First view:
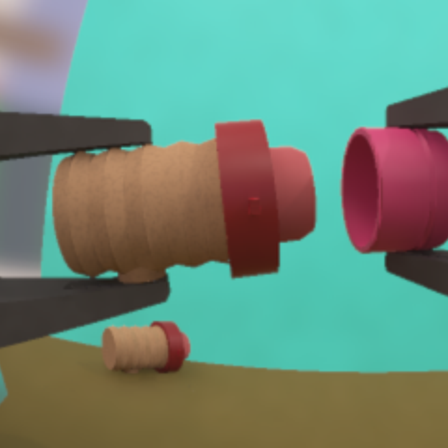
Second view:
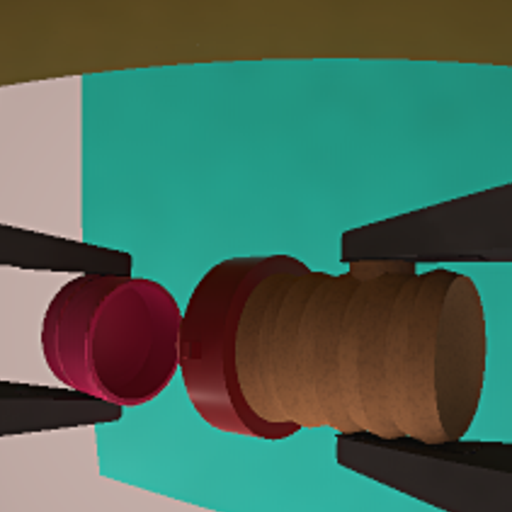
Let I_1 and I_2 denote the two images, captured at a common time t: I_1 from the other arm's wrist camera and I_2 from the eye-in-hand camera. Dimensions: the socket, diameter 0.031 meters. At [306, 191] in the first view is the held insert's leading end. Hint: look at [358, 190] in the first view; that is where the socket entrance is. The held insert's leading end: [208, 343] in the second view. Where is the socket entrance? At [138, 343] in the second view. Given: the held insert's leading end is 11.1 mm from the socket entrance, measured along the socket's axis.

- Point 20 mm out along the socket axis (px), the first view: [285, 191]
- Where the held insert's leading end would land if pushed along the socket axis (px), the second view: [180, 337]
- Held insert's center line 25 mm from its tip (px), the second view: [282, 347]
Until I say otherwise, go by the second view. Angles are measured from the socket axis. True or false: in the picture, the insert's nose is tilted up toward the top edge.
False
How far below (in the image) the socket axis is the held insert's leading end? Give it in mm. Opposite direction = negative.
-3.9
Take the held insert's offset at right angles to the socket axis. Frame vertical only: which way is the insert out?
Toward the top
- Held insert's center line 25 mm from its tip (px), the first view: [223, 200]
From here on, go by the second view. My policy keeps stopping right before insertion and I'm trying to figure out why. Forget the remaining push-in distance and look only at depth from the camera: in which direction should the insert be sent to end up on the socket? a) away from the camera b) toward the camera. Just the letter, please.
b
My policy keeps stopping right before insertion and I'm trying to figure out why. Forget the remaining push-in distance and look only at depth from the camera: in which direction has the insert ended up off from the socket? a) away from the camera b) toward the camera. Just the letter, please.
a
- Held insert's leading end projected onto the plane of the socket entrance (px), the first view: [342, 191]
